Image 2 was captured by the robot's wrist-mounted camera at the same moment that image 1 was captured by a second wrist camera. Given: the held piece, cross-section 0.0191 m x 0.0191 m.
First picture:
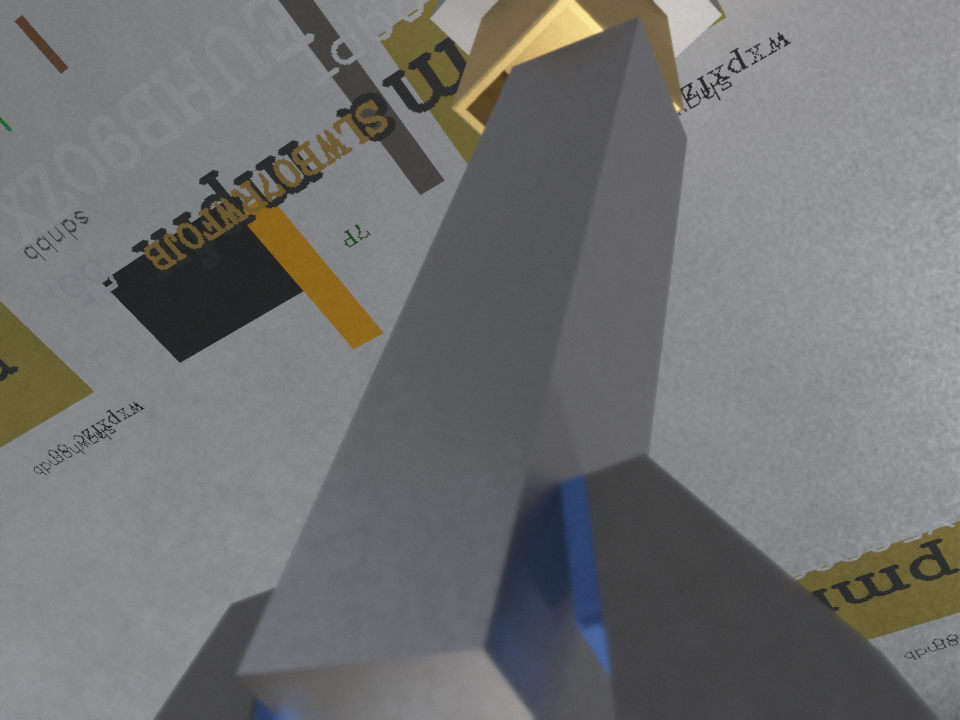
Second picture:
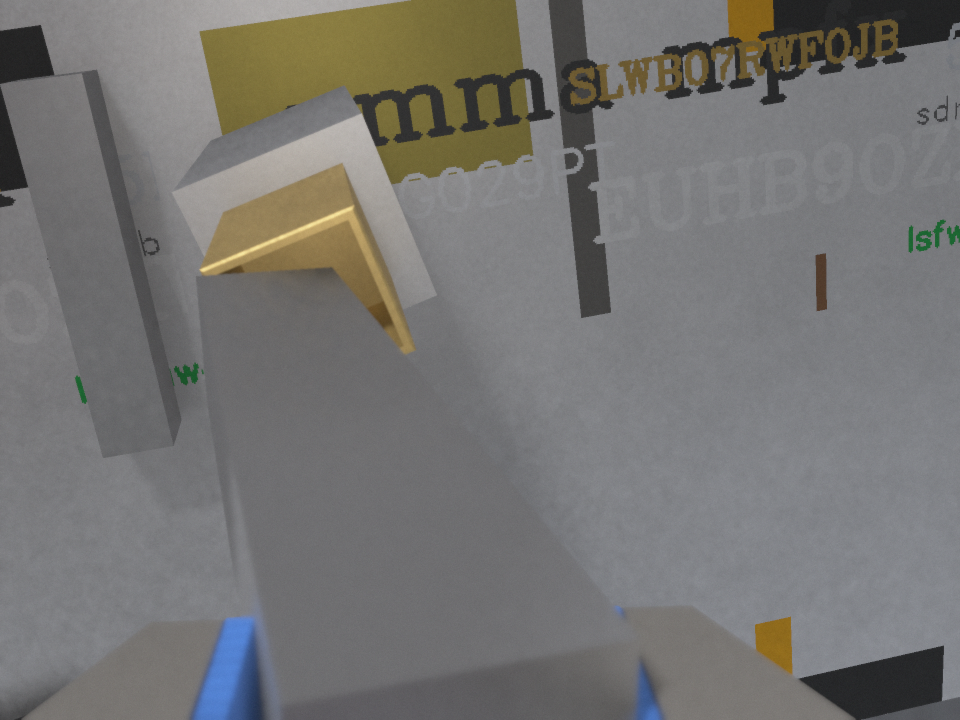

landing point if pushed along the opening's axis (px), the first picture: (600, 85)
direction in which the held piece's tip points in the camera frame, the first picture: [0.22, -0.64, 0.74]
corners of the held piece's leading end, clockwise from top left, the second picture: (195, 276), (332, 267), (337, 391), (207, 404)
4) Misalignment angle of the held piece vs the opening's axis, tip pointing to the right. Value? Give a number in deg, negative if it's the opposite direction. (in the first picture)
7
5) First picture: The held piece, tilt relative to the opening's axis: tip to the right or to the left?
right
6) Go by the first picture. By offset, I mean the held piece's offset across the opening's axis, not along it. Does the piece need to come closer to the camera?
No.
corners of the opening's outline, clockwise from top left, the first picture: (567, 5), (668, 108), (564, 201), (465, 109)
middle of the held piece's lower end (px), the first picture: (600, 102)
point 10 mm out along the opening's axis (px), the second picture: (311, 331)
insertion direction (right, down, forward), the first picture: [0.11, -0.58, 0.81]
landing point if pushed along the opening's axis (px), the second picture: (271, 321)
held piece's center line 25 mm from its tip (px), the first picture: (575, 191)
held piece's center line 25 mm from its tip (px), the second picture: (291, 389)
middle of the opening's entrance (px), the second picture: (311, 311)
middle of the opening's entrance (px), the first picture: (565, 109)
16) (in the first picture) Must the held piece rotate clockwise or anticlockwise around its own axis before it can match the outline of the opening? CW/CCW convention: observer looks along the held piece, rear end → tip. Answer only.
anticlockwise
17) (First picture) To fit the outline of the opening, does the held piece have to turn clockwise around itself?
no
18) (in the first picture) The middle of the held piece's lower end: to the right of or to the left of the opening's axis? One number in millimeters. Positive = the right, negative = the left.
5.0
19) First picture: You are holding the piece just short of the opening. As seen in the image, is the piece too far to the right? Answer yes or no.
Yes
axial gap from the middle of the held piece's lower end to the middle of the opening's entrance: 7.2 mm
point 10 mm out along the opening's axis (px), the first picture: (563, 134)
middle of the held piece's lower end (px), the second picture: (269, 336)
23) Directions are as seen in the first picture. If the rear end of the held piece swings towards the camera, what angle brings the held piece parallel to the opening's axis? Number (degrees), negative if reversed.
5
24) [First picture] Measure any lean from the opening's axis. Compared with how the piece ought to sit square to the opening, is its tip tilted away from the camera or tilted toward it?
Toward it
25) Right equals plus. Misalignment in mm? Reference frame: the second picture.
-6.0 mm
